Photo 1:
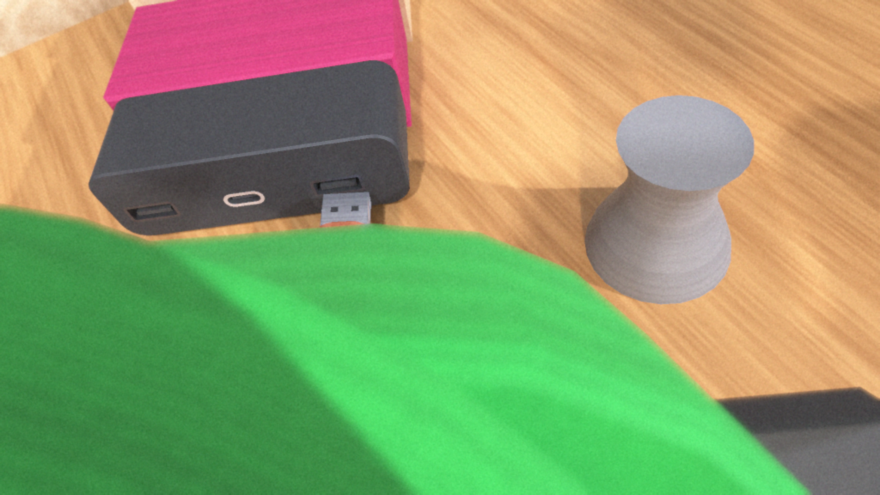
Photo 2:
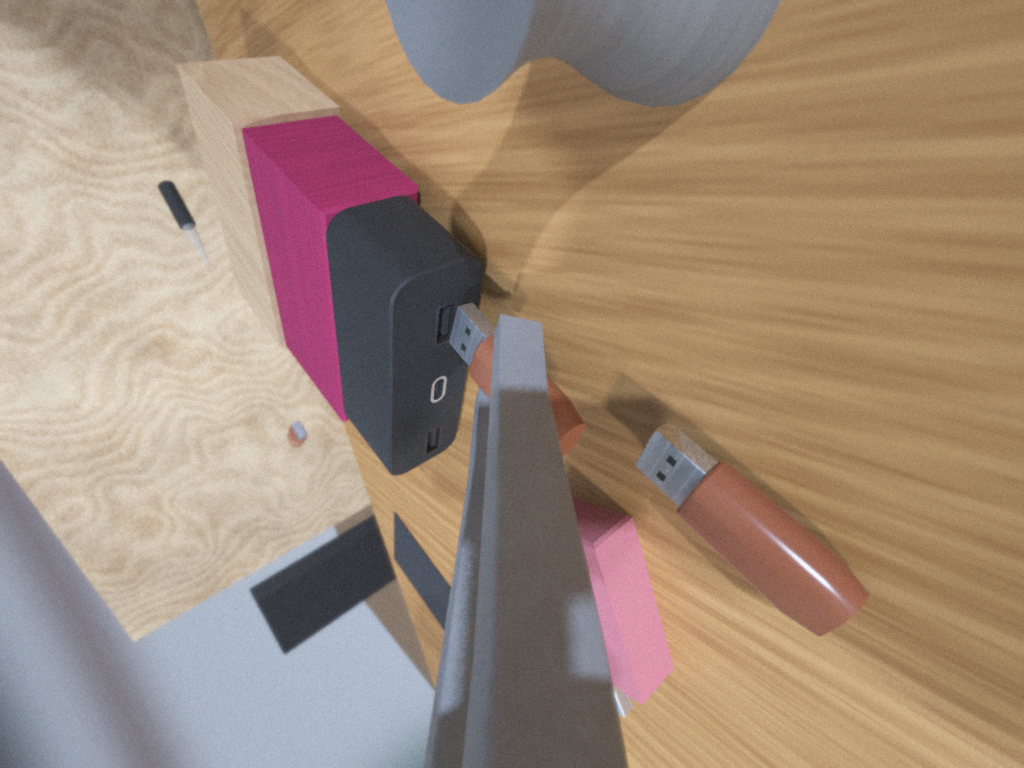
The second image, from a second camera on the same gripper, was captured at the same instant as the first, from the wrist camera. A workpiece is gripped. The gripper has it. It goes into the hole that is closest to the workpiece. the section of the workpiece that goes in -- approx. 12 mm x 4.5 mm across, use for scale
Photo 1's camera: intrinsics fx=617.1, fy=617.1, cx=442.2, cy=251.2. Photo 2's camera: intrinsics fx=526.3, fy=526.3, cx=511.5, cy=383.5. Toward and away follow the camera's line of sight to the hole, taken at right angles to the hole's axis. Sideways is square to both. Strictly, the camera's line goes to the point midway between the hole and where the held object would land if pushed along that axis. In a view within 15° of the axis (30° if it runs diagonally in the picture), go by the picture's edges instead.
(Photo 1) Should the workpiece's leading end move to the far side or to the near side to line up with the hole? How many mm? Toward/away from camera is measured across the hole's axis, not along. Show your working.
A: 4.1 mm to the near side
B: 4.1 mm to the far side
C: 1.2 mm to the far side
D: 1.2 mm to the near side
Photo 1: tip at [347, 198], hole at [337, 185]
Photo 2: tip at [460, 322], hole at [445, 324]
Let g be the gap along the axis, d the offset away from photo 1's camera, and s the offset to the right in photo 1
s ≈ 2.6 mm
In photo 1 it looks 3.1 mm out along the axis: 0.75 g + 0.66 d - 0.01 s = 3.1
In photo 2 it looks 2.8 mm across the axis (right is positive): 0.63 d + 0.78 s = 2.8
Solving: g = 3.1 mm, d = 1.2 mm
Final answer: D
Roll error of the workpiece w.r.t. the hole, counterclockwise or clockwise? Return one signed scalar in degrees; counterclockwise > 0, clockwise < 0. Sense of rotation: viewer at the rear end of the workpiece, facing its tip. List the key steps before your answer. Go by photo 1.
Across its tip, its midline runs from [324, 199] to [369, 197]
Matched to the hole, that would run from [325, 201] to [369, 195]
So it's rolled about 6° clockwise
Final answer: -6
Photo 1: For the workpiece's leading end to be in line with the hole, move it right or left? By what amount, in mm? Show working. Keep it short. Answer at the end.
Tip at [347, 198], hole at [337, 185]
Gap along the axis ≈ 3.1 mm
Pushed straight in, it lands at [347, 189]
Its miss has a component of 9.9 px right
Scale that way ≈ 3.82 px/mm
Offset = 9.9 / 3.82 = 2.6 mm
Final answer: 2.6 mm left
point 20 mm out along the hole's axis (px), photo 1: [335, 247]
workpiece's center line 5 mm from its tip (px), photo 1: [346, 212]
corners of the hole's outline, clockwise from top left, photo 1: [312, 183], [358, 176], [362, 188], [317, 194]
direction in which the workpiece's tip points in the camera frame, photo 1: [-0.04, -0.79, 0.61]
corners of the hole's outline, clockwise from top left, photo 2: [439, 308], [455, 302], [451, 338], [436, 344]
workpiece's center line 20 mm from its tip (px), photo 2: [508, 376]
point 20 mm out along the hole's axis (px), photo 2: [495, 374]
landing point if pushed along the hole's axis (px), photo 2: [452, 315]
